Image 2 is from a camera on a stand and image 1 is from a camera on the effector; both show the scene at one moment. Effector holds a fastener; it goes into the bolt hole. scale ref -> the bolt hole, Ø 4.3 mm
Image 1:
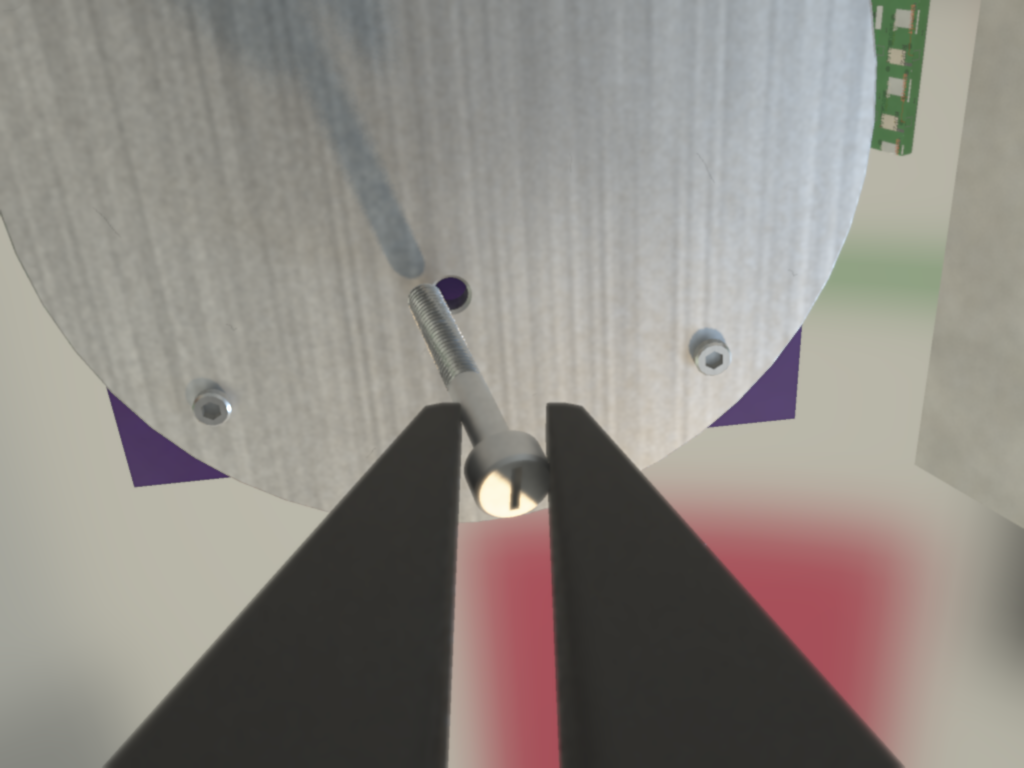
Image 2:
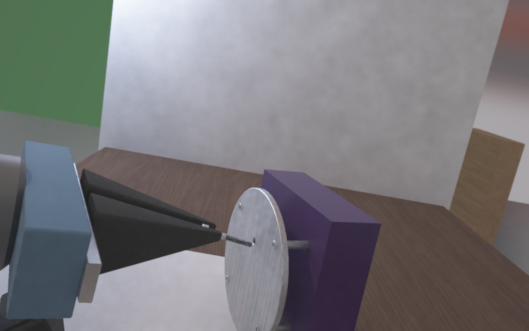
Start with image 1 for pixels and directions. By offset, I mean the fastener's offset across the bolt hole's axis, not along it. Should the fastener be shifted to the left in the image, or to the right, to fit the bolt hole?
It should be shifted to the right.
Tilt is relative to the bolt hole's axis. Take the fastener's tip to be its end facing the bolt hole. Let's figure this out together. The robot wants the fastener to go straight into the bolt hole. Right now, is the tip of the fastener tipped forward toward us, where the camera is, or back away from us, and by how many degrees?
Forward toward us, 10.8 degrees.
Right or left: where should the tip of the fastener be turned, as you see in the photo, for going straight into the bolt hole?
right
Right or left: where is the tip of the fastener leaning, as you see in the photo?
left
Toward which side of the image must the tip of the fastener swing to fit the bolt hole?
Right
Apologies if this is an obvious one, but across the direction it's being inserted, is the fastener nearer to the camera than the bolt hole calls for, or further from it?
nearer
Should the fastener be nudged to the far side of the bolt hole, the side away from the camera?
Yes
